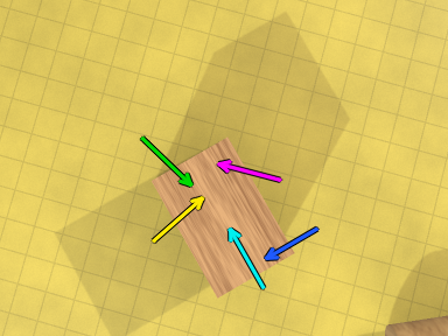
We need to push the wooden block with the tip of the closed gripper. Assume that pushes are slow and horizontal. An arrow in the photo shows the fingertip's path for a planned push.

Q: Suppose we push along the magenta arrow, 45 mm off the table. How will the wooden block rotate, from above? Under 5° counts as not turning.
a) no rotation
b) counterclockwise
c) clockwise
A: b
